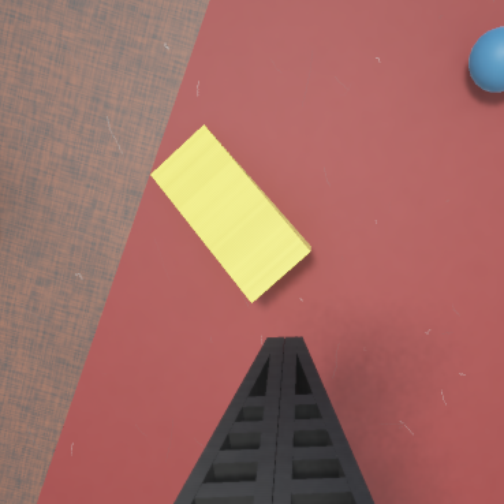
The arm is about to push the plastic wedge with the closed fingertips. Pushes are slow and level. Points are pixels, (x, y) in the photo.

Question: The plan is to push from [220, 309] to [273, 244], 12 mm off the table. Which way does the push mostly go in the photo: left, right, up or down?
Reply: up

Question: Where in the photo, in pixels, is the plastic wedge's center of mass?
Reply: [244, 228]

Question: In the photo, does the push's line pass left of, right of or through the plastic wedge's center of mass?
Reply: Right of it

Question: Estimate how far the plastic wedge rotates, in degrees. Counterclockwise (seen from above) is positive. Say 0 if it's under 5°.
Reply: 31
